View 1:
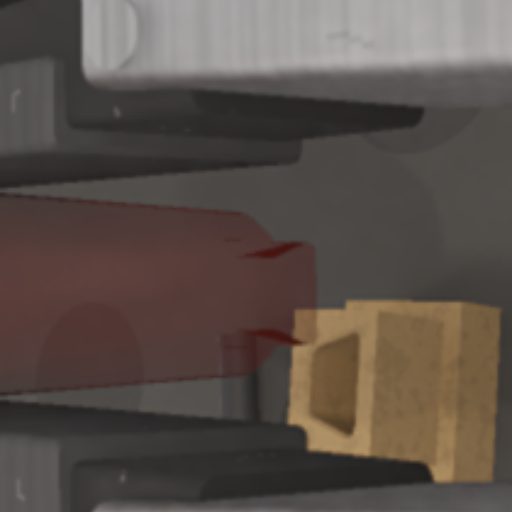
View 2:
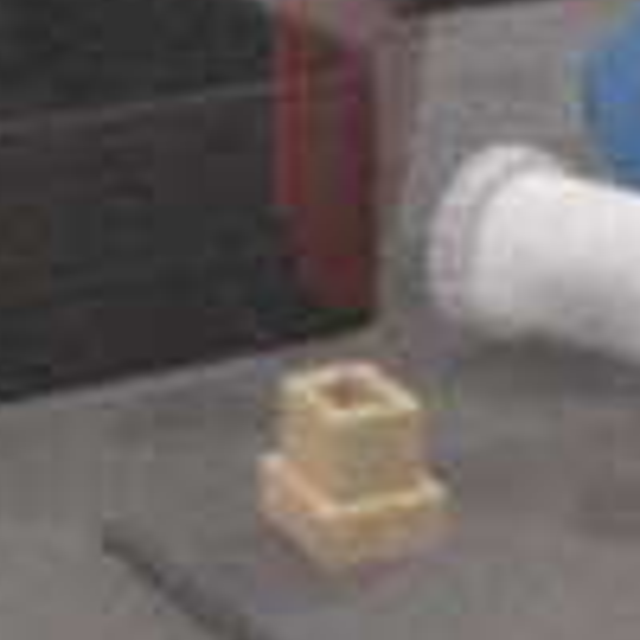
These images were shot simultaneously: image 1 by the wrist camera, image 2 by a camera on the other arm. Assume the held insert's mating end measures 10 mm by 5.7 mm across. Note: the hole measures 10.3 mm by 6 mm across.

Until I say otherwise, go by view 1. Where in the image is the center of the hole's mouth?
[331, 382]
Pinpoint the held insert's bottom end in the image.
[294, 293]
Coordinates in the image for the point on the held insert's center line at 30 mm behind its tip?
[60, 293]
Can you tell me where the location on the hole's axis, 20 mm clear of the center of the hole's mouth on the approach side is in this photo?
[184, 362]
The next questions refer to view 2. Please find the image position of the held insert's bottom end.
[337, 291]
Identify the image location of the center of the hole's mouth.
[350, 392]
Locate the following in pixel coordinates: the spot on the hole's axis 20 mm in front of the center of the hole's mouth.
[346, 210]
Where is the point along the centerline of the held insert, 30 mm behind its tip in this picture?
[350, 17]
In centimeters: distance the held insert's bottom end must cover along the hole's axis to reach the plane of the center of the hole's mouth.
0.8 cm
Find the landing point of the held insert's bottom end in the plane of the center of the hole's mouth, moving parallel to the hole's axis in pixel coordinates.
[339, 364]
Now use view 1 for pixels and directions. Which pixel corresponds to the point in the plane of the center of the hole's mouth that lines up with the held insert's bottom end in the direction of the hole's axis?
[354, 303]
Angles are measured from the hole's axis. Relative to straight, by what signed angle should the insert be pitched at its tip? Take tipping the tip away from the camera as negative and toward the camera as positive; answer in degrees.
+2°
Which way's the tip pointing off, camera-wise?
Away from the camera.
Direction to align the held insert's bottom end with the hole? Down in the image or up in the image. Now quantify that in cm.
Down, 0.8 cm
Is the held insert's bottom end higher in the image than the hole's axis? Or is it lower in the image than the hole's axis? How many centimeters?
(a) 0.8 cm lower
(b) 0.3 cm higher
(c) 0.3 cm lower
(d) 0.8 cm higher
d
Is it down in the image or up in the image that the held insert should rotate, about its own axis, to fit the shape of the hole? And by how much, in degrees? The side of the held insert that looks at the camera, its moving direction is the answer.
0°
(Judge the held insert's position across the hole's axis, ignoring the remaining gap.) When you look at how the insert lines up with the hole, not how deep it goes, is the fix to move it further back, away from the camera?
Yes
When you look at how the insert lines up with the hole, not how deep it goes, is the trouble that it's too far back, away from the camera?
No
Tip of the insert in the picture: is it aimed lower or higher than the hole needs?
higher
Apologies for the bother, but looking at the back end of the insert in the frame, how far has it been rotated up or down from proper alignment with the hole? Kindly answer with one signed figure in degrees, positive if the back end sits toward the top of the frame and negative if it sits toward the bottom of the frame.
-7°
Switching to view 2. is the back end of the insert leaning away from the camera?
no
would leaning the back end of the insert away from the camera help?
yes
